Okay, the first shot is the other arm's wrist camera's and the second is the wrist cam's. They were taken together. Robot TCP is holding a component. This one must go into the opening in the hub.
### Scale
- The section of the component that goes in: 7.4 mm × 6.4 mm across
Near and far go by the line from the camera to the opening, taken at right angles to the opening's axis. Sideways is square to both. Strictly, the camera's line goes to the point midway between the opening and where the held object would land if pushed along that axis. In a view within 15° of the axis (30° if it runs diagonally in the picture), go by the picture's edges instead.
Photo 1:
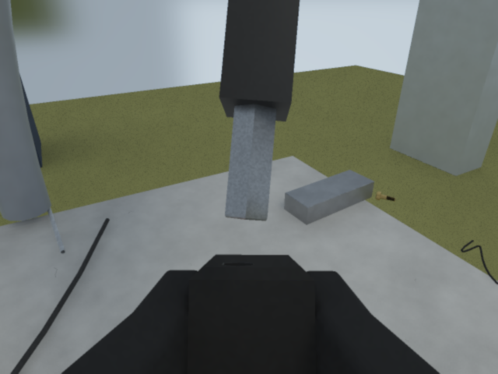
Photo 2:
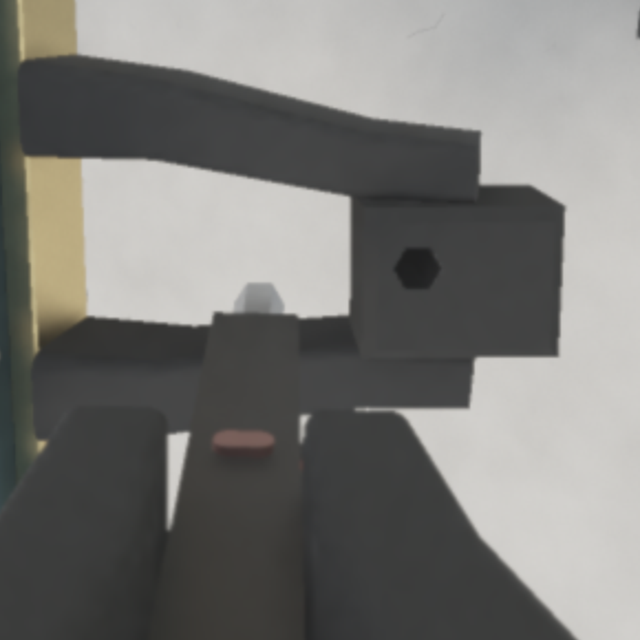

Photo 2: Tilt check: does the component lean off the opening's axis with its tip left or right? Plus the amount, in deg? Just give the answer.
right, 4 degrees

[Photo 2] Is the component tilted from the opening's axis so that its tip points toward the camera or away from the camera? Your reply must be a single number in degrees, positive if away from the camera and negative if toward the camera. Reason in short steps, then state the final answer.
If it were straight, the component would be seen about 17° from end-on
It's seen about 21° from end-on
Its rear end leans 21 - 17 = 4° away from the camera, so its tip points toward the camera
So: -4
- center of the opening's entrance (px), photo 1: (238,263)
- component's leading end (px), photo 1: (246,218)
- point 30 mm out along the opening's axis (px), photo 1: (239,132)
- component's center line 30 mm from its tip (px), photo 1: (262,30)
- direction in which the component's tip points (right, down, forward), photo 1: [-0.09, 1.00, -0.05]
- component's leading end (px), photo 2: (259,301)
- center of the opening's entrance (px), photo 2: (418,269)
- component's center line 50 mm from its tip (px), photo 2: (243,485)
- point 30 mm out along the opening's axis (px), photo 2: (459,328)
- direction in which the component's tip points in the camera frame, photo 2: [0.05, -0.25, 0.97]
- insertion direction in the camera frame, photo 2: [0.00, -0.16, 0.99]
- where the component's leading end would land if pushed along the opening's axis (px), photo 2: (258,283)
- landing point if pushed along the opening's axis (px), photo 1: (245,283)

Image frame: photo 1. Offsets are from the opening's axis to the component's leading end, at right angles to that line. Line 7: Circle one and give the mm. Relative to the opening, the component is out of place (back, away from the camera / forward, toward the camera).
Forward, toward the camera, 25.4 mm

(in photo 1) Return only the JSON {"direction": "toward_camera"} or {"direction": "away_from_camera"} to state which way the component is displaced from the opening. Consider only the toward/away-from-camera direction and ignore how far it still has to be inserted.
{"direction": "toward_camera"}

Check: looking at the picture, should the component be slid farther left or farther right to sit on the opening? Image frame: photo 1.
Farther left

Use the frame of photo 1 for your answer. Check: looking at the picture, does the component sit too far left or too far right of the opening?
Too far right
